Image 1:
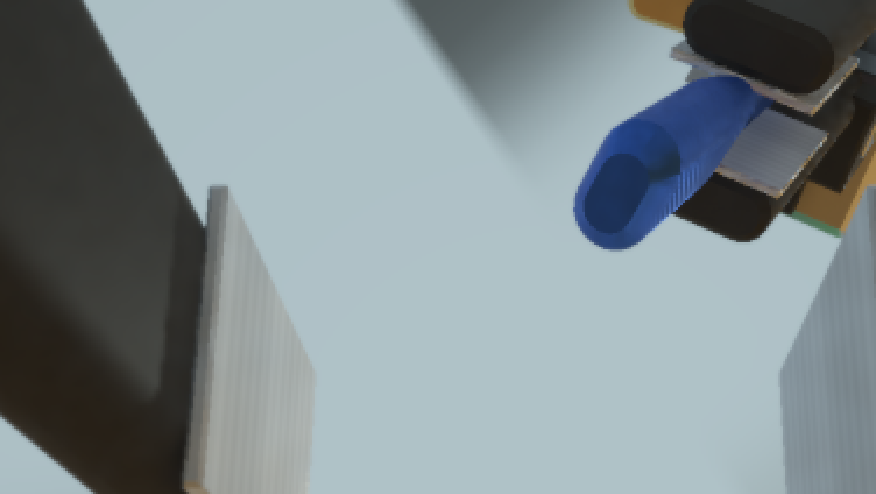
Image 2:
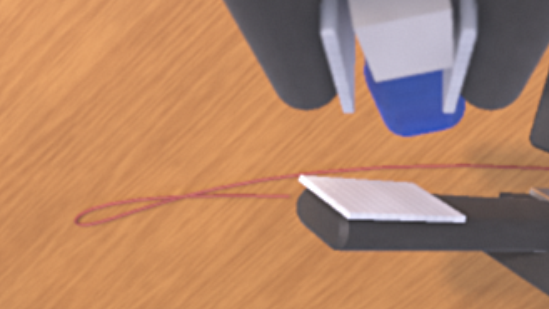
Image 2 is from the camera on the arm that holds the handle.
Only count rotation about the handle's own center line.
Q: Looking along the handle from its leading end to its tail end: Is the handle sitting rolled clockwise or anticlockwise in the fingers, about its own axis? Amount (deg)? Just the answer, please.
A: clockwise, 10.4°
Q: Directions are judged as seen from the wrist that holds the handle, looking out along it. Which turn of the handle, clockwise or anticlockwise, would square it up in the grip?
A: clockwise
